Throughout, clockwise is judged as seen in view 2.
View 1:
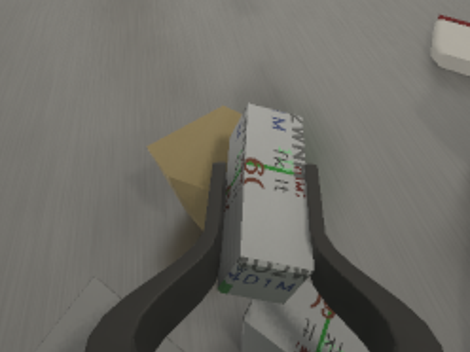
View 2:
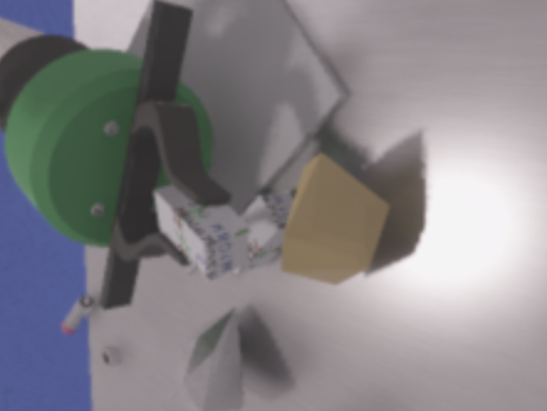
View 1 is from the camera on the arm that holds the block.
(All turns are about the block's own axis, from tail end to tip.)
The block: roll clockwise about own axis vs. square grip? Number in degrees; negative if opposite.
-20

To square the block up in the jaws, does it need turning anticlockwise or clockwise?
Clockwise
